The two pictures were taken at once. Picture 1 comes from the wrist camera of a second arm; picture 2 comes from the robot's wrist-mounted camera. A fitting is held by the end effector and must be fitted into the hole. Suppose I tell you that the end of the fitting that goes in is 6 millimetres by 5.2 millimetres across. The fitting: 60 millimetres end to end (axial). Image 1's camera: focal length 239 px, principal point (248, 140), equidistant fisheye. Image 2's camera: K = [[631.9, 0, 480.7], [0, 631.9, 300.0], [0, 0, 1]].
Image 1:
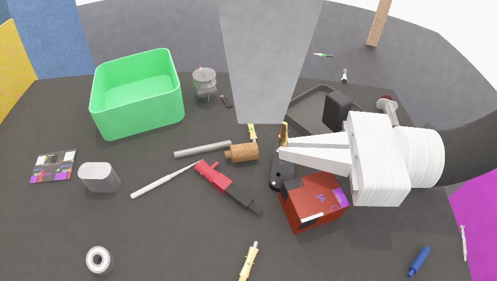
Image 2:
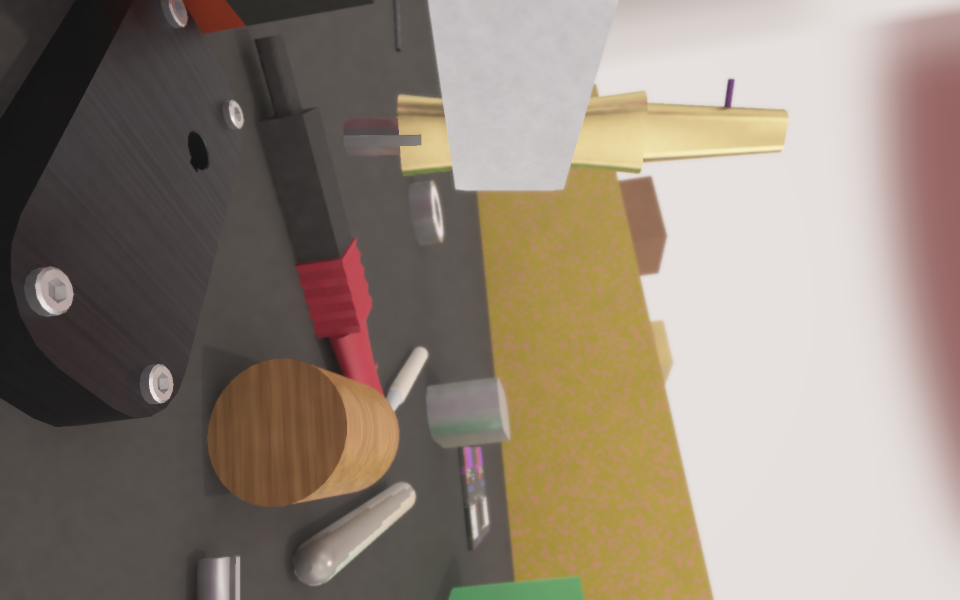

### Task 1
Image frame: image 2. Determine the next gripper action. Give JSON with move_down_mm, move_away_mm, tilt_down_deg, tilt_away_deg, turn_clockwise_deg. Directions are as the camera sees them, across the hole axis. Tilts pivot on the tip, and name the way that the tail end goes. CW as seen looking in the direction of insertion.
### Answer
{"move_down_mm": -1.4, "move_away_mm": 1.8, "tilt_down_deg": -8, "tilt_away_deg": -1, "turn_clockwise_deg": -28}
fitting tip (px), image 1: (281, 162)
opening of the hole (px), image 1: (278, 174)
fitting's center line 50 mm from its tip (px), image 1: (284, 130)
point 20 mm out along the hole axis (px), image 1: (281, 165)
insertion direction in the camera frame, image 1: [-0.06, 0.65, 0.76]
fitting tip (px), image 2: (347, 136)
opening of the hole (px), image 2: (199, 150)
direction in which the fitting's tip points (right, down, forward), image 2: [-1.00, 0.01, 0.03]
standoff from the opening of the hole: 22.6 mm
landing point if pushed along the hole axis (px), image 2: (196, 161)
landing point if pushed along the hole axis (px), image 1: (278, 173)
